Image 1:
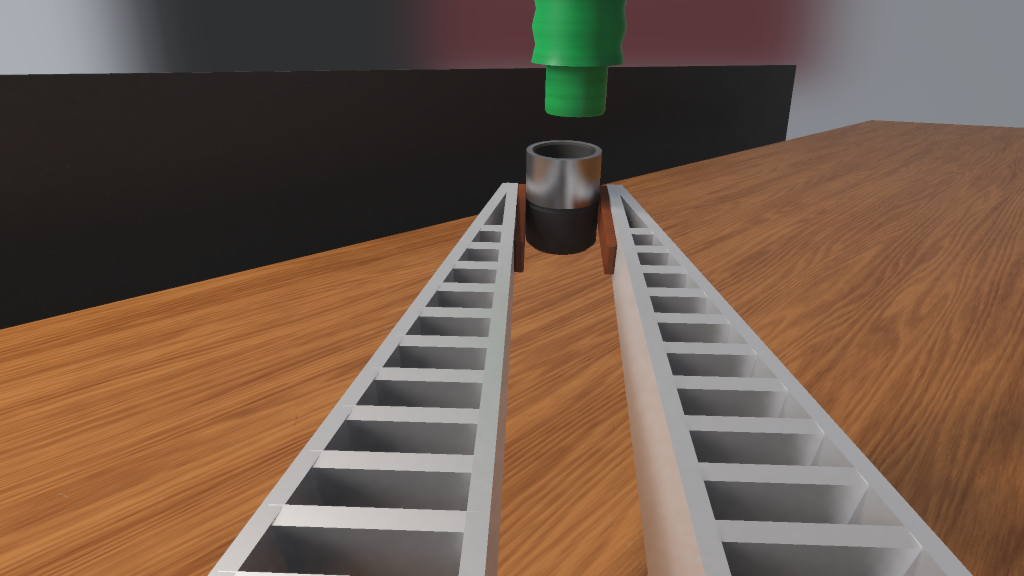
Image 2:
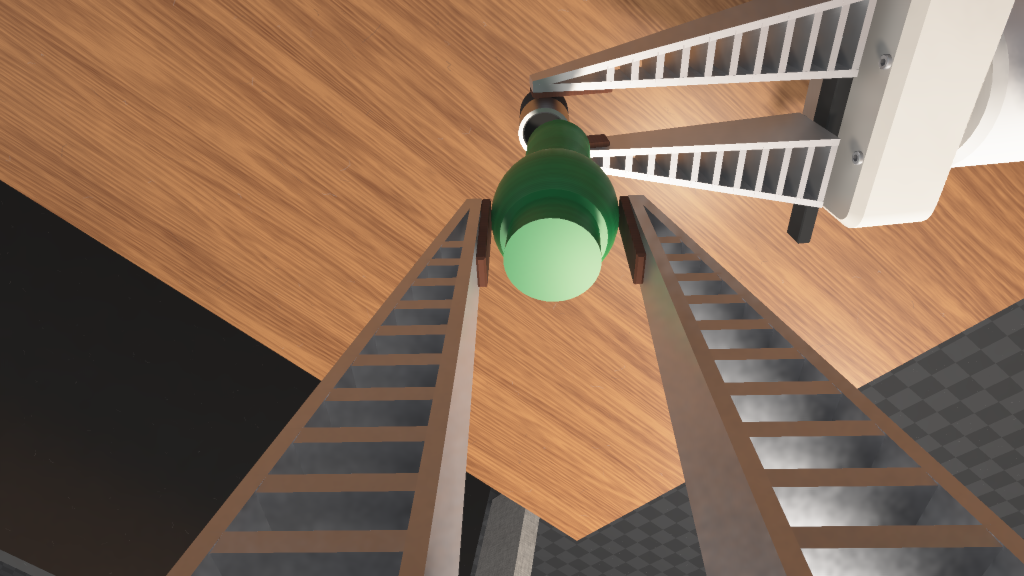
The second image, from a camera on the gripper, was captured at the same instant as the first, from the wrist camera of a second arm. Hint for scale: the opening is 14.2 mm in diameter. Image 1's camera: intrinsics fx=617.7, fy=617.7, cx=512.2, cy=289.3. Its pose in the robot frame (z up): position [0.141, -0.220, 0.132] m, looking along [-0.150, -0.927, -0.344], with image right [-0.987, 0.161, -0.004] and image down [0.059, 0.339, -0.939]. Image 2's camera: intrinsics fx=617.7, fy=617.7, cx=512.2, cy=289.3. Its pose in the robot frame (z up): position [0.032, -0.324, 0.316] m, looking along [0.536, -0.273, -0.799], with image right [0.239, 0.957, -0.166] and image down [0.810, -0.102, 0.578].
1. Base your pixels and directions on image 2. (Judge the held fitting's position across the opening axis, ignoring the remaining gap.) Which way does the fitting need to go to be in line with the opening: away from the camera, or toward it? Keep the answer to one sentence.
It needs to go away from the camera.

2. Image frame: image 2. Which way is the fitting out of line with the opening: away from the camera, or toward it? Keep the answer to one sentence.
It is out of line toward the camera.

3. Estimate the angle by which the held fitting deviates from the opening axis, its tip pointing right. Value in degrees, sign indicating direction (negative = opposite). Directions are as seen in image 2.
3

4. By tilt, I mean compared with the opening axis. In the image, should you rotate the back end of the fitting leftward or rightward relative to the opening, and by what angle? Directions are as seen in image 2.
Rightward, 3°

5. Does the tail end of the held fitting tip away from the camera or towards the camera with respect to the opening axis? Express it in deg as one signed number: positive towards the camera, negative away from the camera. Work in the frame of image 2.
0

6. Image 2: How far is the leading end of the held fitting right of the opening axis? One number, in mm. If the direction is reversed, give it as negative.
4.7
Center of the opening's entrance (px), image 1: (564, 149)
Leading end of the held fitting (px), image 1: (574, 112)
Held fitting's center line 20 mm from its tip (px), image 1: (579, 14)
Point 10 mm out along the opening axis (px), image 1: (565, 106)
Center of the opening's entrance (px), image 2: (544, 133)
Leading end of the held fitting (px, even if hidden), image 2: (558, 138)
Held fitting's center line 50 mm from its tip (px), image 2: (555, 208)
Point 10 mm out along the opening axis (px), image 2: (544, 144)
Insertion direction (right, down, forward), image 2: [0.03, -0.57, 0.82]
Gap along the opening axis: 9.8 mm
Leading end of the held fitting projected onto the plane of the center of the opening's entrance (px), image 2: (558, 127)
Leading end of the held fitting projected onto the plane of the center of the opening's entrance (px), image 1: (572, 155)

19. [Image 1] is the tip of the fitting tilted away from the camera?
no
